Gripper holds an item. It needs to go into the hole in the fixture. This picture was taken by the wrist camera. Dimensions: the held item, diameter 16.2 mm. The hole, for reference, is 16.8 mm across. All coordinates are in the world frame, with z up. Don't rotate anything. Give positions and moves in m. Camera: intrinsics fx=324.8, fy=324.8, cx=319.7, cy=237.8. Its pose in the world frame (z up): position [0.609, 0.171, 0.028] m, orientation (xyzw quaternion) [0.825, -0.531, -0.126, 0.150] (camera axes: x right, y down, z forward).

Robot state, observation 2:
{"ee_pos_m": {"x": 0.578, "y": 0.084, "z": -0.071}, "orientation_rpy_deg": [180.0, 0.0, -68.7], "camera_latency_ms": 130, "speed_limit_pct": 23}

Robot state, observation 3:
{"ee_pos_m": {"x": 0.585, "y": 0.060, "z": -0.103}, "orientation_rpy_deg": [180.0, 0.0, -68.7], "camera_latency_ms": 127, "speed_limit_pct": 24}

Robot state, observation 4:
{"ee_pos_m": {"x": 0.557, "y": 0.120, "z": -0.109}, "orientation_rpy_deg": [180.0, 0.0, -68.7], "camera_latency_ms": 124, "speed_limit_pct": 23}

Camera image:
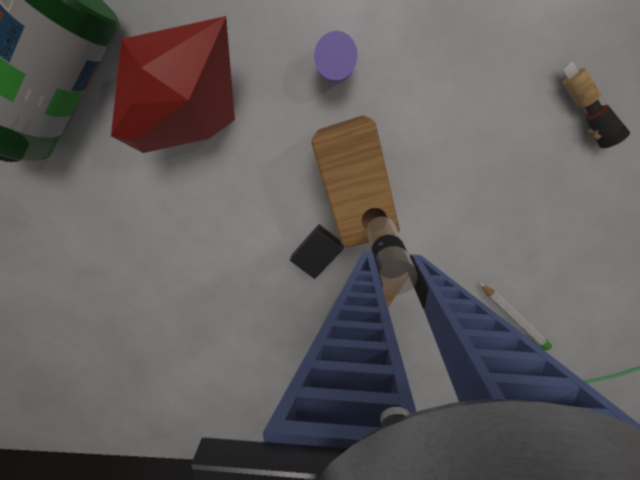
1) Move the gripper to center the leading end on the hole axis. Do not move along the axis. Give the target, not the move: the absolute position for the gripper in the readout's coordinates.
{"x": 0.554, "y": 0.119, "z": -0.109}

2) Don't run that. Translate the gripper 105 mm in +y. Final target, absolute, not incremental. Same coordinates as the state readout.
{"x": 0.557, "y": 0.225, "z": -0.109}

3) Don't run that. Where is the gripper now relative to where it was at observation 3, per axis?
{"x": -0.028, "y": 0.060, "z": -0.006}

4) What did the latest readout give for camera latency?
124 ms
